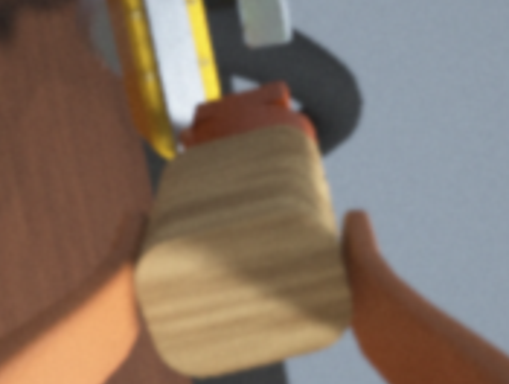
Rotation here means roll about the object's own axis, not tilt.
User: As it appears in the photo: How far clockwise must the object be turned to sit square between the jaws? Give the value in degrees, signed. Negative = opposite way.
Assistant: 15.0

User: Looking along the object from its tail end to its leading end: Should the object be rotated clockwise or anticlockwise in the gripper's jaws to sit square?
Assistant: Clockwise
